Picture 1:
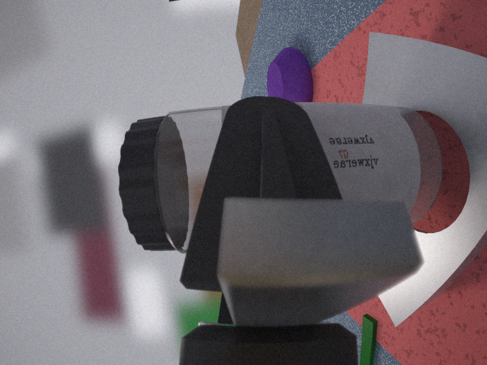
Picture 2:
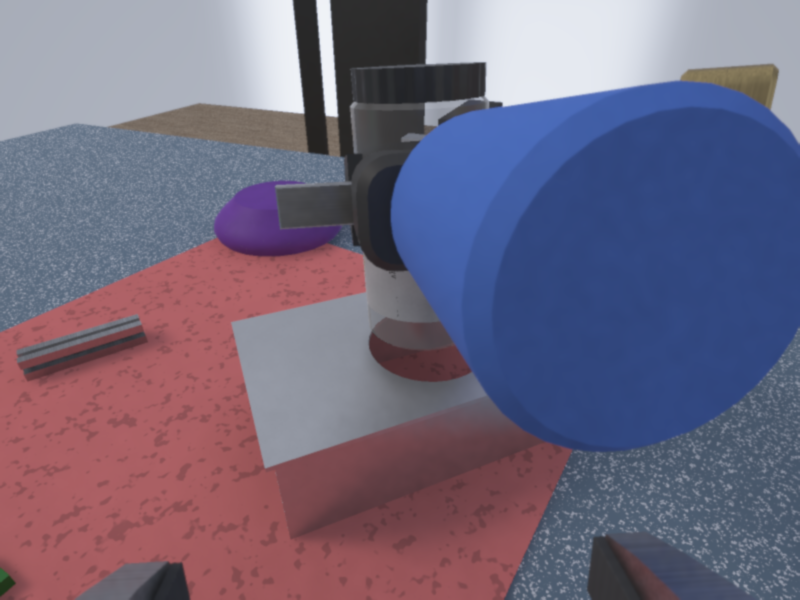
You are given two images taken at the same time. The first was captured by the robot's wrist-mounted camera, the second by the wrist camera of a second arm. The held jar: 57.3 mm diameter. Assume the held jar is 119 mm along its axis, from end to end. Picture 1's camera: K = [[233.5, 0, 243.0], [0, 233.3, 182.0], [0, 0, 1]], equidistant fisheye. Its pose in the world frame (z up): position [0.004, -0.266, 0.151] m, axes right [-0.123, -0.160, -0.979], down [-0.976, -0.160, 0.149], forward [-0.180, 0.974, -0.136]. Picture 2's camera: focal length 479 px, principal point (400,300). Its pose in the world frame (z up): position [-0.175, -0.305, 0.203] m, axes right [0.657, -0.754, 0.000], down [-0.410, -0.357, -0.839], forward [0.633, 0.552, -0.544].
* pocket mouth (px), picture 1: (418,173)
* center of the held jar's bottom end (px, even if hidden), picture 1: (402,165)
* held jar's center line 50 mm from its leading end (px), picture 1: (312,171)
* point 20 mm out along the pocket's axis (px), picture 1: (393,178)
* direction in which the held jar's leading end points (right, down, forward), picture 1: [1.00, -0.08, 0.04]
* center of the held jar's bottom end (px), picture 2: (424,322)
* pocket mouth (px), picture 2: (428,340)
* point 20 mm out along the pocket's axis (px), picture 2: (429,308)
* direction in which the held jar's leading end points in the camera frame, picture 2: [0.05, 0.89, 0.45]
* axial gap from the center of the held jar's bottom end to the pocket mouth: 6.4 mm
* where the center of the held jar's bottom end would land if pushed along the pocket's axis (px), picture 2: (424,332)
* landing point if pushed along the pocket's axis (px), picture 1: (410,163)
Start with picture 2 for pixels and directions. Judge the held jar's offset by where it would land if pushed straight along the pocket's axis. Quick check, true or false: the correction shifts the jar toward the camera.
True
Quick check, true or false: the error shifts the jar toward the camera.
False
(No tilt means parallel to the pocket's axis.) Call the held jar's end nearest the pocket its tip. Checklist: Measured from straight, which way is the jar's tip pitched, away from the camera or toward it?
The tip is pitched 6.0° toward the camera.
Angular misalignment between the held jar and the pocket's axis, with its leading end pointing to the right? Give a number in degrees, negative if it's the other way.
3.0
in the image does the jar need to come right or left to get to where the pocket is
right
